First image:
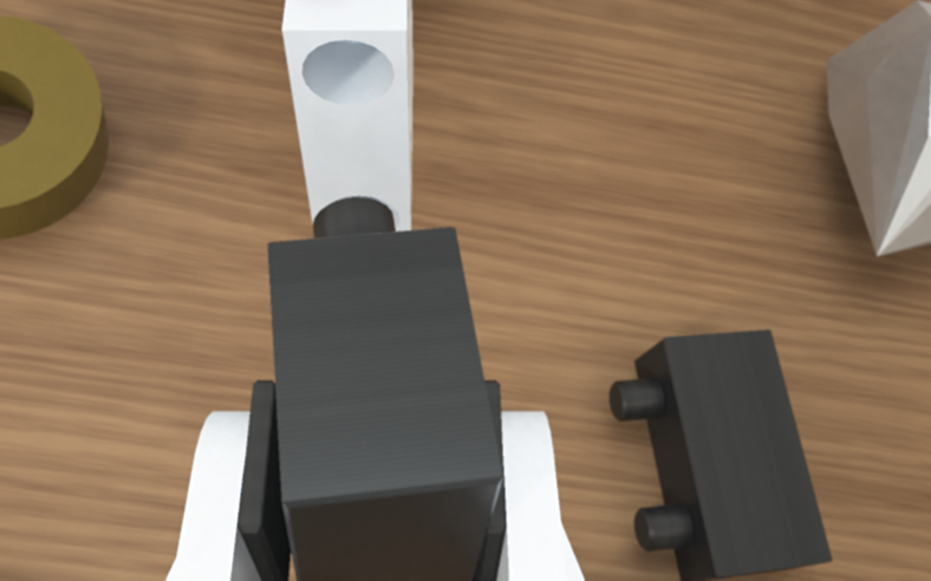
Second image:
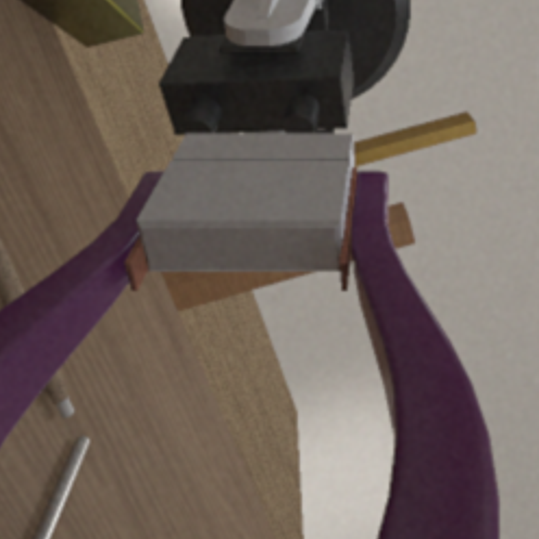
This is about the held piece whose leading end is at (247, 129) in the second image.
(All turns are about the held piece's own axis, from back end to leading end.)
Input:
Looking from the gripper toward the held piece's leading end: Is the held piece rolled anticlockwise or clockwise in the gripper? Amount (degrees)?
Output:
clockwise, 3 degrees
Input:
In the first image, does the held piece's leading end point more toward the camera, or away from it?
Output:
away
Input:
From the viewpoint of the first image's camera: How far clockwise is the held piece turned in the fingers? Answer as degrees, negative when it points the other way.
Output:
3
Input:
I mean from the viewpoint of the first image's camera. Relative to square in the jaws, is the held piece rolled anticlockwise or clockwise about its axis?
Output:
clockwise
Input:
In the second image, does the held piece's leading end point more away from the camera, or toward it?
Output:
toward
